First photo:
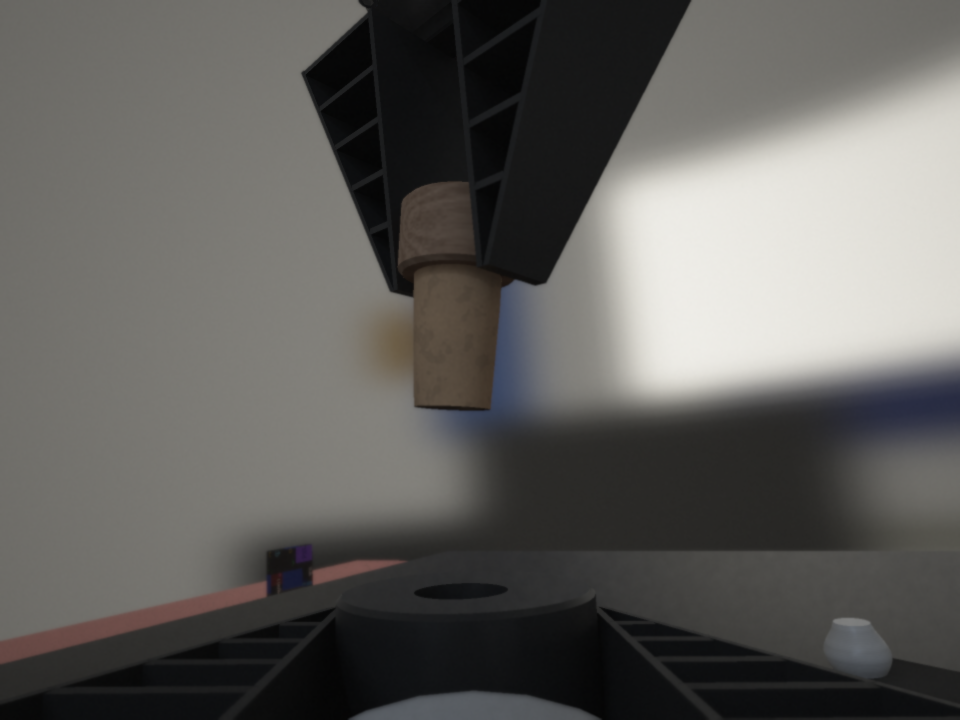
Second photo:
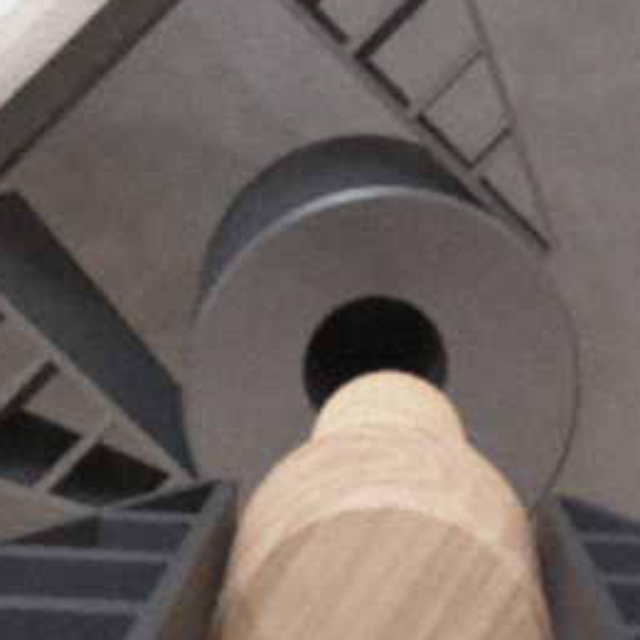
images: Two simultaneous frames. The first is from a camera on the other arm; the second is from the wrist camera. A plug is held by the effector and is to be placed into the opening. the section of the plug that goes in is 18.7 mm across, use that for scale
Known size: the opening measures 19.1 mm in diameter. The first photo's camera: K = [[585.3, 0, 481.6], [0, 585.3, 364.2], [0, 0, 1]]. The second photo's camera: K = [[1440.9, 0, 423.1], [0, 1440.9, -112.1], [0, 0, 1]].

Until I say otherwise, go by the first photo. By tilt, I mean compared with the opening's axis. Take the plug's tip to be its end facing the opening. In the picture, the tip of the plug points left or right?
left

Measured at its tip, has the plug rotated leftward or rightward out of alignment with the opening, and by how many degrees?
Leftward, 4°

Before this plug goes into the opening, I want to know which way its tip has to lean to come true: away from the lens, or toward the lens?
Toward the lens

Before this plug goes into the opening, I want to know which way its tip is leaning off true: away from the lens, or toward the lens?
Away from the lens

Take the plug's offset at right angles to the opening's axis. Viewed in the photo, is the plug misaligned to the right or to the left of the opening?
Left

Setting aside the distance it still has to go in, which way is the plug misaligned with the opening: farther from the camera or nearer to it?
Nearer
